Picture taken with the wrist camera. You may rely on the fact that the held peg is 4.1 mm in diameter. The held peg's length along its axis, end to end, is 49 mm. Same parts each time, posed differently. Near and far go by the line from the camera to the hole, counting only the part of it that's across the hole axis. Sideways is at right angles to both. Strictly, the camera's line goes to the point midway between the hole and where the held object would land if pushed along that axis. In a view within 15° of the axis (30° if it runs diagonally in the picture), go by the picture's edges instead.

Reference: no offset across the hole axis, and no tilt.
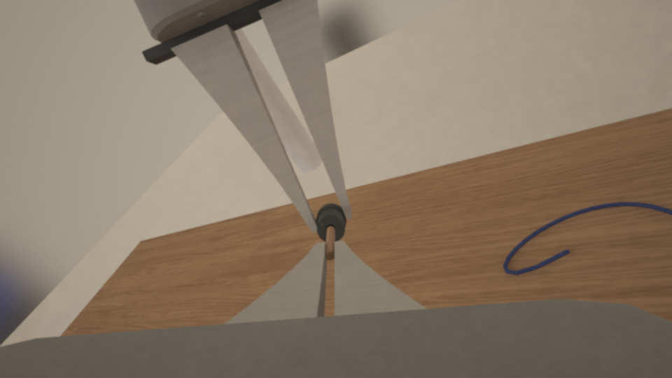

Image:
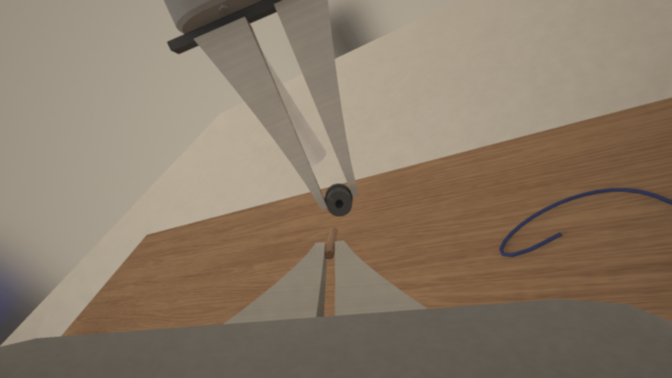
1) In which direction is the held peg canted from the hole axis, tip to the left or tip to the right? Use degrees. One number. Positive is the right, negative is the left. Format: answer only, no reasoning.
2

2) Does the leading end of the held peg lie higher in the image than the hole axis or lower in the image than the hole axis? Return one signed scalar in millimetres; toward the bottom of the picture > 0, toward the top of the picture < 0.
11

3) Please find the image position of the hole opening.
[339, 204]

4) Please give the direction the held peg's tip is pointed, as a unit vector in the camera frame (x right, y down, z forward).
[0.04, -0.09, 1.00]

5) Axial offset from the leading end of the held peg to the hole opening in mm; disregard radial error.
Unclear when looking along the axis: probably 16 to 40 mm. A side view would settle it.

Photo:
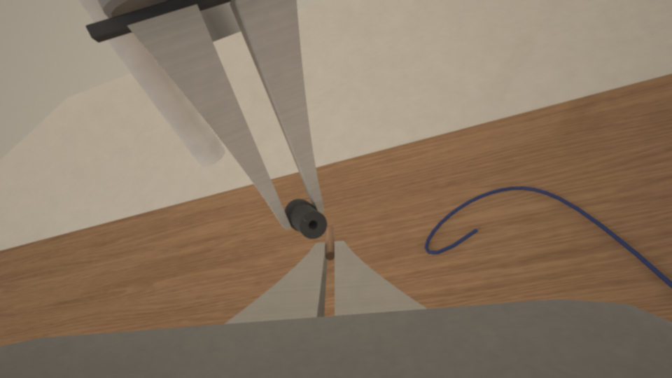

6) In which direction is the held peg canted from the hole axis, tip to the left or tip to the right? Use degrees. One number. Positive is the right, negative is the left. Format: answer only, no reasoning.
18

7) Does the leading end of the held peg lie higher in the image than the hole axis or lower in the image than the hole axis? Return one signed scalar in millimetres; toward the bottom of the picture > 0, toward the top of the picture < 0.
3

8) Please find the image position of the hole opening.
[313, 225]

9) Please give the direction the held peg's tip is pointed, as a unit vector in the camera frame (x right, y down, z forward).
[-0.01, -0.10, 0.99]

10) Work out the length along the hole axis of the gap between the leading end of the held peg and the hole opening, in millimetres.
3

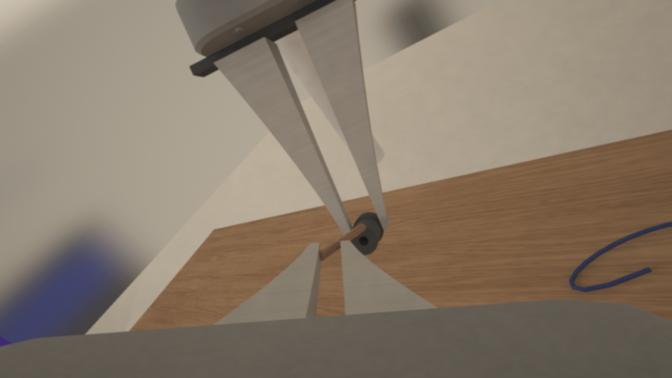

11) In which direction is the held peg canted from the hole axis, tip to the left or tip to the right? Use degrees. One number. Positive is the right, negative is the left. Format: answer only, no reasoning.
12

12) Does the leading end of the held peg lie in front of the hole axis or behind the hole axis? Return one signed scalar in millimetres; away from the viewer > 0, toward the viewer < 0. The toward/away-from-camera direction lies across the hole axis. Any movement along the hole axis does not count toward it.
-7

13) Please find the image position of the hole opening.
[363, 241]

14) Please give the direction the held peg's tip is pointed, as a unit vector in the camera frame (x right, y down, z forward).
[0.41, -0.15, 0.90]

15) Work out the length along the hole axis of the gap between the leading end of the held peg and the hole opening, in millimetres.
1

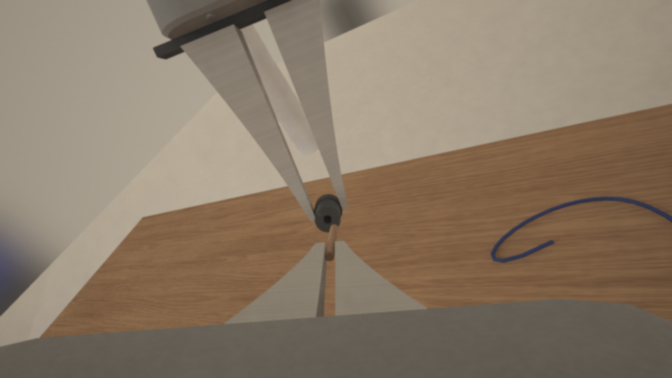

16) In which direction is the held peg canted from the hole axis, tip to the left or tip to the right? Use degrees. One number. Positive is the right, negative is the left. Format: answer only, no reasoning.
2

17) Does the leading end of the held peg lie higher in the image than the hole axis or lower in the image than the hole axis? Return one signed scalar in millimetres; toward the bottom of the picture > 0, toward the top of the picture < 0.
0

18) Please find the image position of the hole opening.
[327, 219]

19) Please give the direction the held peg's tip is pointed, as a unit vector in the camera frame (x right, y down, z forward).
[0.04, -0.13, 0.99]

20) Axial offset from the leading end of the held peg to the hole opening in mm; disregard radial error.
Unclear when looking along the axis: probably 13 to 36 mm. A side view would settle it.

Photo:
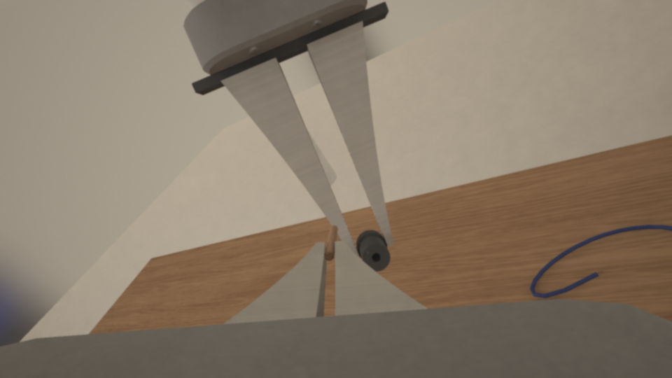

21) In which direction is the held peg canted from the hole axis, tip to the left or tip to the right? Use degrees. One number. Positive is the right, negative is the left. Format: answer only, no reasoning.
2

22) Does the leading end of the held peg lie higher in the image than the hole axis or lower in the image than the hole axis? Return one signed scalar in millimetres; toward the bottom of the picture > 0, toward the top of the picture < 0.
-16

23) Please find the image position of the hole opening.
[376, 257]

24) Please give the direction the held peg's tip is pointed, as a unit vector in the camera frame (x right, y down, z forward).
[0.04, -0.12, 0.99]

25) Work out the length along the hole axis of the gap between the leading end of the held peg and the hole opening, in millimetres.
2

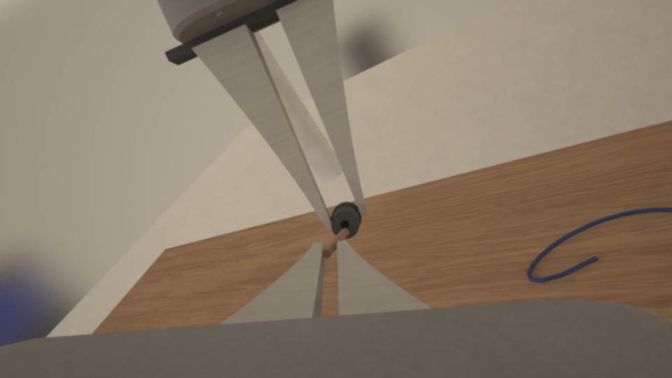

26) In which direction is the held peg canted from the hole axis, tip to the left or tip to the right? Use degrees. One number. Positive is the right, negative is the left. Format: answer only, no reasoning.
8

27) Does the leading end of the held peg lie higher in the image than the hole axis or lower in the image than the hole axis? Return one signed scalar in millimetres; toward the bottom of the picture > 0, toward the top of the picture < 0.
3

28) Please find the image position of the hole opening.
[345, 225]

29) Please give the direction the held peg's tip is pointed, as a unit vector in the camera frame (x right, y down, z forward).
[0.18, -0.07, 0.98]

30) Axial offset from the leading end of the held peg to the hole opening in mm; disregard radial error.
Unclear when looking along the axis: probably 0 to 17 mm. A side view would settle it.

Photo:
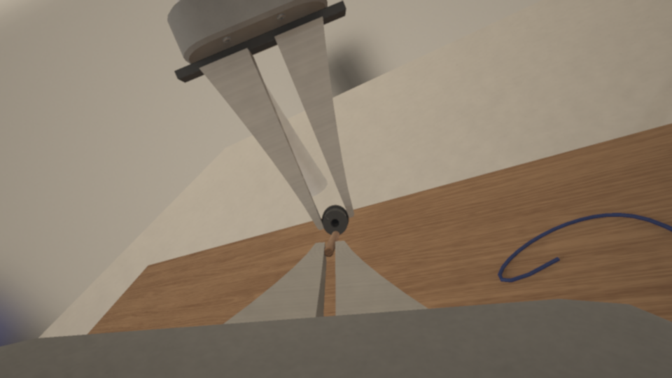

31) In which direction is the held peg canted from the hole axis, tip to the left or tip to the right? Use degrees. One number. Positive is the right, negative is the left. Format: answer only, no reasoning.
3

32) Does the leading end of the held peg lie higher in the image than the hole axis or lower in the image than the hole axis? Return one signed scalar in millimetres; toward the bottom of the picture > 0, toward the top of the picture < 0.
3

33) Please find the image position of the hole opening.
[335, 223]

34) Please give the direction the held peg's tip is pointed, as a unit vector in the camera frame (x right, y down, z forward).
[0.06, -0.02, 1.00]

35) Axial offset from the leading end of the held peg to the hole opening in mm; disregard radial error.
Unclear when looking along the axis: probably 21 to 46 mm. A side view would settle it.
